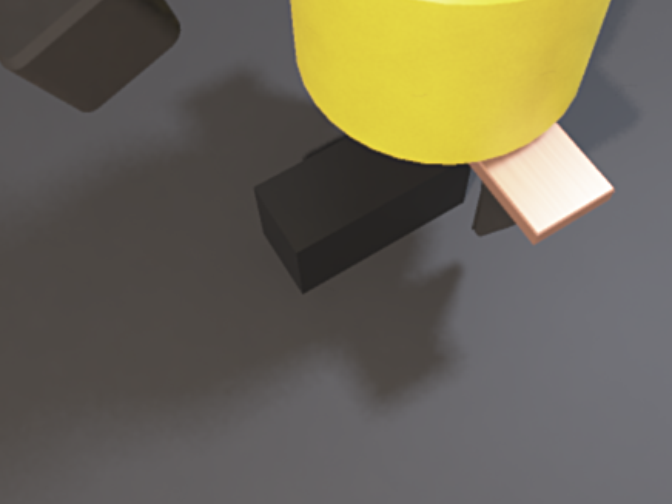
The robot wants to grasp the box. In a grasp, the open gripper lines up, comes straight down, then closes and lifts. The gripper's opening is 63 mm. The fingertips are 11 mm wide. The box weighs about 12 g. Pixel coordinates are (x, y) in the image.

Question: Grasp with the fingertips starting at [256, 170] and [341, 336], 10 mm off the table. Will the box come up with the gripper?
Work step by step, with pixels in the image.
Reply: Way in: clear.
The fingers overlap it by 20 mm from their tips.
Width at the pads: 25 mm
Once gripped, the pads press on it head-on.
Weight: about 12 g
Center of mass: [364, 195], 28 mm horizontally from the middle of where it's gripped
The pads can hold that.
Answer: Yes.
